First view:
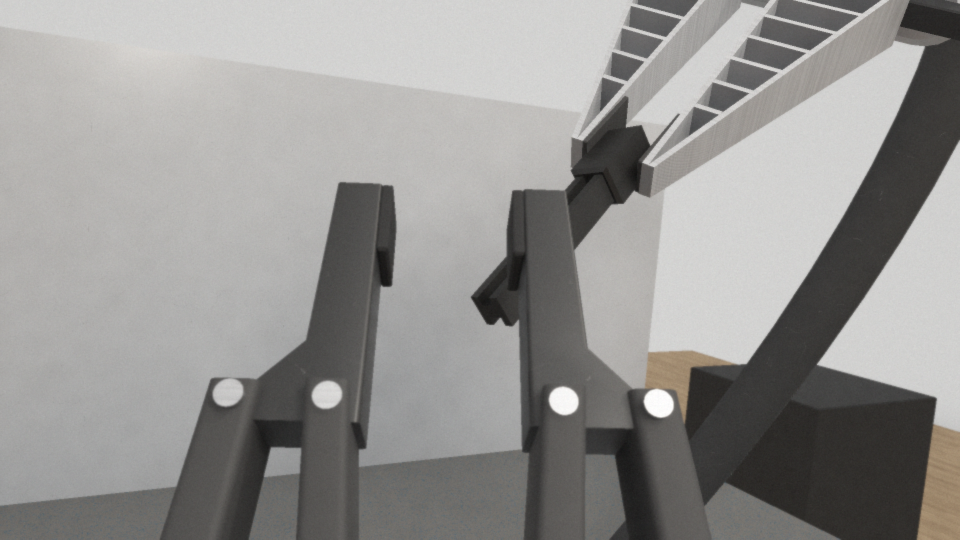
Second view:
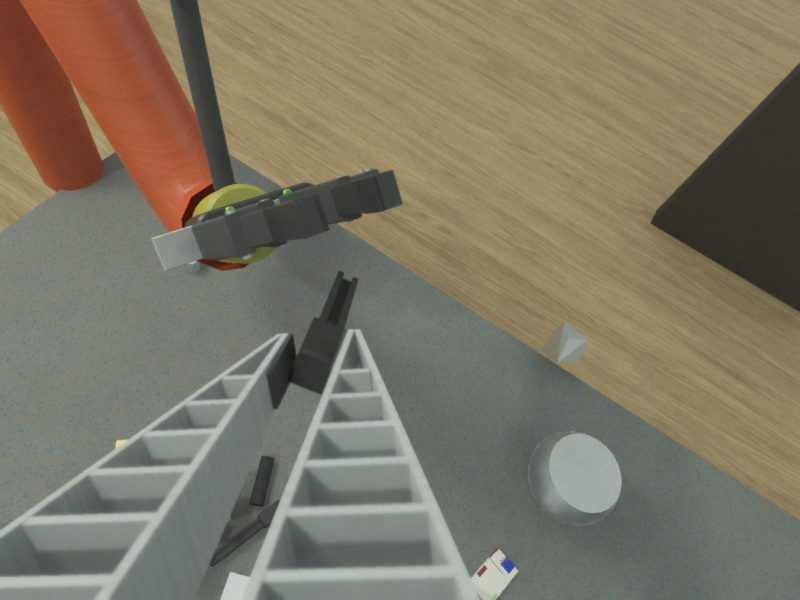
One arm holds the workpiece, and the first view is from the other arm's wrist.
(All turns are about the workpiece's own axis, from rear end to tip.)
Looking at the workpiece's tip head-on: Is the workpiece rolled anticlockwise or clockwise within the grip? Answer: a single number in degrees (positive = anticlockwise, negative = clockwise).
29
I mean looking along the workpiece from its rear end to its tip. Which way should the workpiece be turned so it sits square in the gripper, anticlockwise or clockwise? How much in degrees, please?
anticlockwise, 29°
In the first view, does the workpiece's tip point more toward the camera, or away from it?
toward
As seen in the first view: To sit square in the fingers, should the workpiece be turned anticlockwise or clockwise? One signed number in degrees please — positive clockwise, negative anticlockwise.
29
